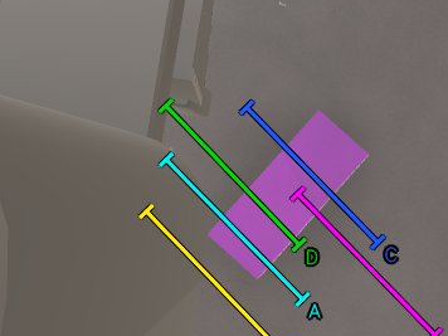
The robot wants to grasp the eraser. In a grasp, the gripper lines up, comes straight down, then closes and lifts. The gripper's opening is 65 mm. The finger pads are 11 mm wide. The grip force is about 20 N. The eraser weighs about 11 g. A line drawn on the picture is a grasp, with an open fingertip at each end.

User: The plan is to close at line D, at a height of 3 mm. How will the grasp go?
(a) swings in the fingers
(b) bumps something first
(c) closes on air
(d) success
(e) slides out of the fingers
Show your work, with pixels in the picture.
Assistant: Open fingertips: (166, 105) and (299, 244)
Way in: clear.
The fingers overlap it by 9 mm from their tips.
Width at the pads: 24 mm
Once gripped, the pads press on it about 5° from head-on.
Weight: about 11 g
Center of mass: (289, 194), 10 mm horizontally from the middle of where it's gripped
The pads can hold that.
Answer: d
